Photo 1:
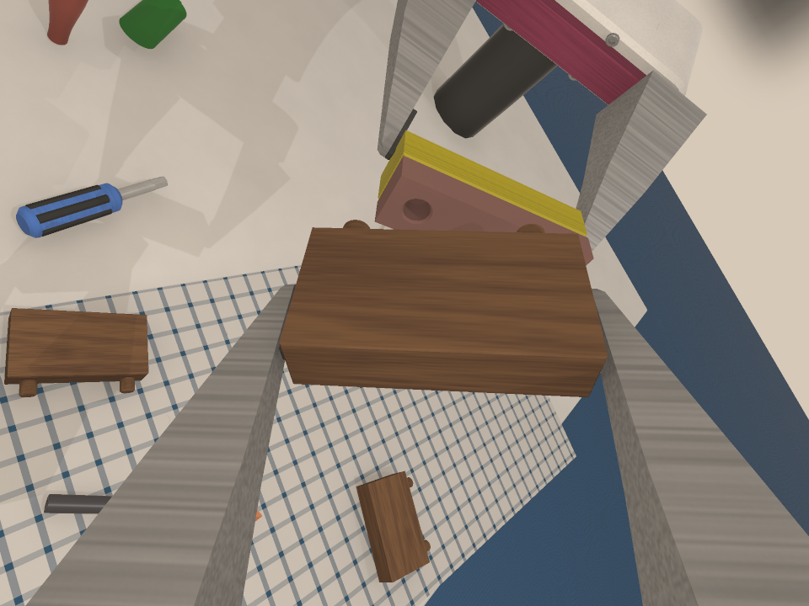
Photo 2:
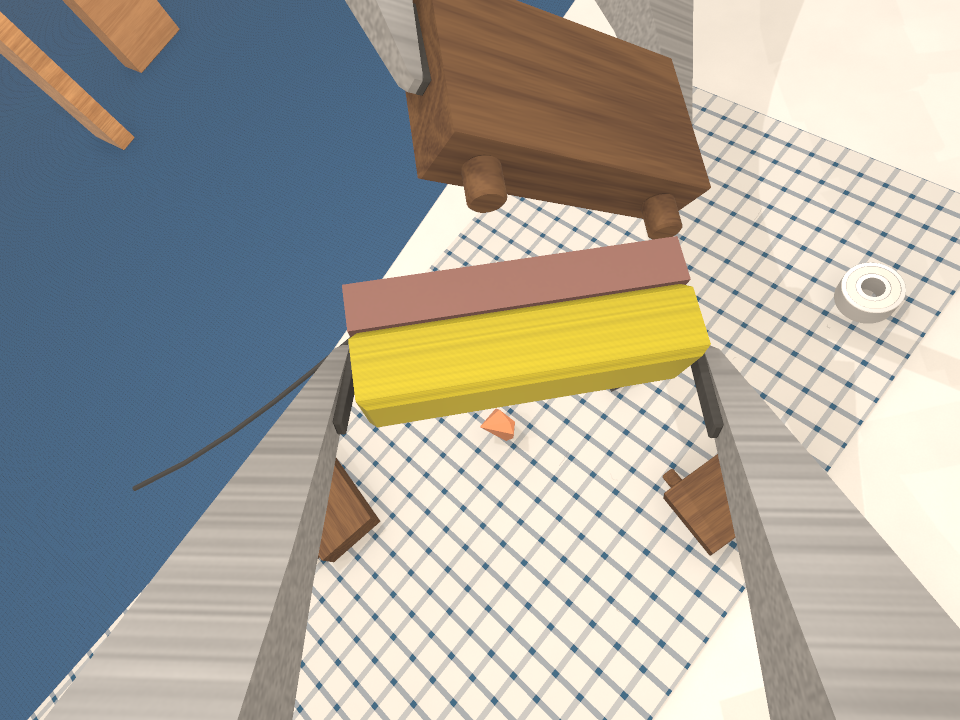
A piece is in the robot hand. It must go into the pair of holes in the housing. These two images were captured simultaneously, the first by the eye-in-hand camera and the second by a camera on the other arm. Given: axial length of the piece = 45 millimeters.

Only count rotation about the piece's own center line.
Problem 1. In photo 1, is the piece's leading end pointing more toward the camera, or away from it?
away
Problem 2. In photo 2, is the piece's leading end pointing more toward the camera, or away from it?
toward
